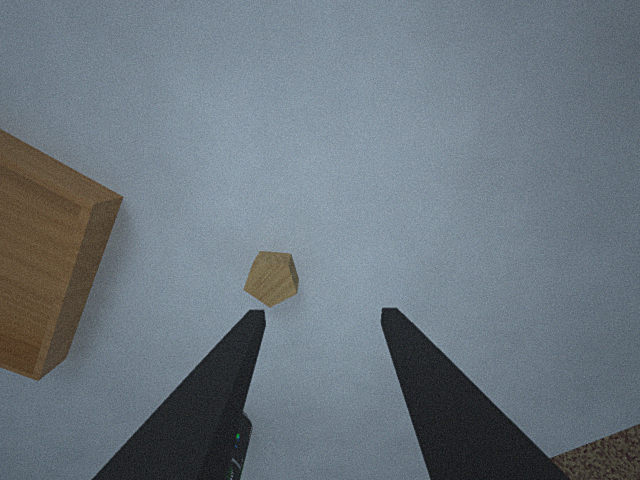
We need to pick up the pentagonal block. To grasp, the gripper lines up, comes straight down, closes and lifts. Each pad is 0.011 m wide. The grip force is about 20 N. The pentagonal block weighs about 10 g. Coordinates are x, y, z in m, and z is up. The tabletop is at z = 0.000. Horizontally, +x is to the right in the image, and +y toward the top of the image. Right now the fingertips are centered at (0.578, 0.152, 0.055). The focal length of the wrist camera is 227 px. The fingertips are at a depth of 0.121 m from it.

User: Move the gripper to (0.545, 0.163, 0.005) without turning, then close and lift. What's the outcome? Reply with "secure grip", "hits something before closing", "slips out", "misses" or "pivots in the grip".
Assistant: secure grip

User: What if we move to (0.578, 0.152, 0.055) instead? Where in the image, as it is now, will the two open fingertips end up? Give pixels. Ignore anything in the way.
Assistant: (265, 315) and (381, 314)

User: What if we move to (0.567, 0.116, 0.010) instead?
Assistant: (268, 313) and (347, 312)

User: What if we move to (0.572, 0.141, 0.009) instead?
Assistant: (272, 286) and (356, 284)

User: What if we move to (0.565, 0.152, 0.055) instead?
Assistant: (241, 316) and (357, 314)

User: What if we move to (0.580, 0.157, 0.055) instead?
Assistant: (268, 308) and (385, 306)

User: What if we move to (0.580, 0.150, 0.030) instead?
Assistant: (277, 292) and (374, 290)

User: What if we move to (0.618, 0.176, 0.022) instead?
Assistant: (336, 249) and (434, 248)
